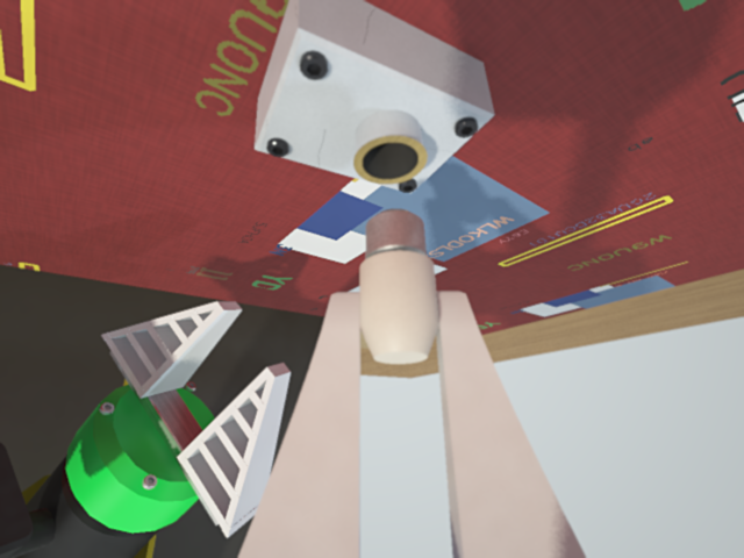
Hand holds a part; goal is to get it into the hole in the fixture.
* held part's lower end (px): (394, 220)
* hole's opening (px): (390, 162)
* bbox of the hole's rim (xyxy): [361, 141, 418, 179]
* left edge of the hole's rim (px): (362, 165)
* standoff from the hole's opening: 17 mm
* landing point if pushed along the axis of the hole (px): (389, 165)
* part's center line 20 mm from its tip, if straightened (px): (400, 293)
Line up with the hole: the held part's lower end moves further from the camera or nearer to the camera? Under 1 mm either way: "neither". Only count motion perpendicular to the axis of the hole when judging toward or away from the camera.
nearer
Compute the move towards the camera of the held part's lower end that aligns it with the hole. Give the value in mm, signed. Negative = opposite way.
1
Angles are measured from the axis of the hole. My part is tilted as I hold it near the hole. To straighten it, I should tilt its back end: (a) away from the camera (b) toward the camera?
a
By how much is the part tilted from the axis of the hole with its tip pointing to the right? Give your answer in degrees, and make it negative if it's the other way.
2
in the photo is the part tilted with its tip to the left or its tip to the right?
right
